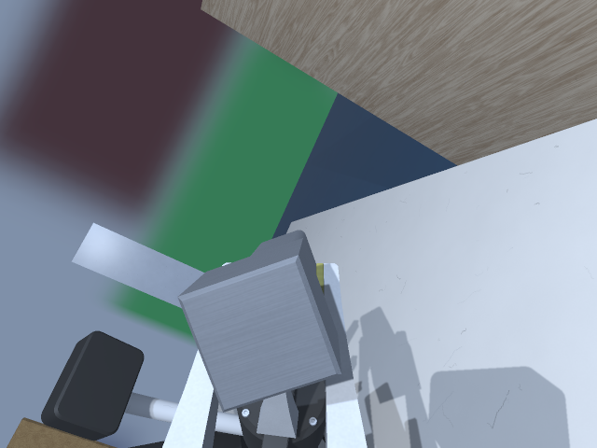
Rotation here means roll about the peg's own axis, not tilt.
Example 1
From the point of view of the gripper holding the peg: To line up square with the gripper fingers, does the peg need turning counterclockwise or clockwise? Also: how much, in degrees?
19.7 deg clockwise
